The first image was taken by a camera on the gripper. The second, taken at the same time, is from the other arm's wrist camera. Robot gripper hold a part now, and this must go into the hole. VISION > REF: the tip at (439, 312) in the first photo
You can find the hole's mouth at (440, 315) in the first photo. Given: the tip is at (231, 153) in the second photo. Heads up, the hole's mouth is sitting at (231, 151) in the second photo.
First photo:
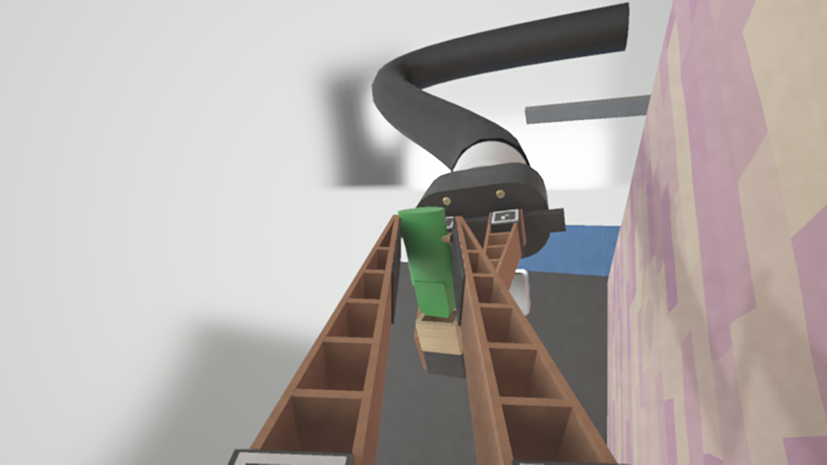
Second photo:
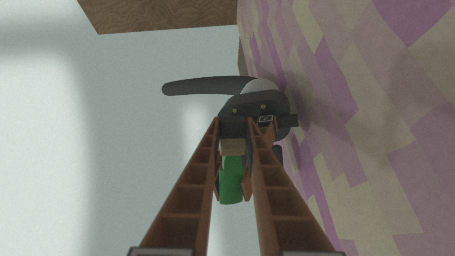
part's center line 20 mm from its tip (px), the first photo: (430, 264)
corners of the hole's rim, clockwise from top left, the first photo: (428, 309), (459, 310), (452, 323), (420, 320)
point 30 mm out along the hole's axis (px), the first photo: (424, 244)
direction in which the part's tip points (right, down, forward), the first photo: [0.19, 0.93, 0.30]
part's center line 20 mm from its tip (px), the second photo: (231, 178)
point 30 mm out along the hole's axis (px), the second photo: (231, 186)
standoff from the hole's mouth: 1.6 mm
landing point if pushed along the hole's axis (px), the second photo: (231, 151)
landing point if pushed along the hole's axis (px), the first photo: (440, 315)
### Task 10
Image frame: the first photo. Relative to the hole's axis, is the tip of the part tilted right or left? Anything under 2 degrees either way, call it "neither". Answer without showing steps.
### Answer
neither
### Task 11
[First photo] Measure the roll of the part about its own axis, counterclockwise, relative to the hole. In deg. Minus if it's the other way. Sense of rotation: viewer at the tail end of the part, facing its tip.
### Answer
-5
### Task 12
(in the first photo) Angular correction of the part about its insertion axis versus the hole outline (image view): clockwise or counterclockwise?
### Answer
counterclockwise
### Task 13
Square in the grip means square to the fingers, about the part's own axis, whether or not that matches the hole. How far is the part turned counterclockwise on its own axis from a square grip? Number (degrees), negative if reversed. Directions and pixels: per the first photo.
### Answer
-28
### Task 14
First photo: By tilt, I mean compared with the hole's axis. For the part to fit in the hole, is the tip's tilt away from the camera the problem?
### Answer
No
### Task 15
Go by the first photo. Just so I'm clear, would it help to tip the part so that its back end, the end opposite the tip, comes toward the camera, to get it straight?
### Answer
Yes
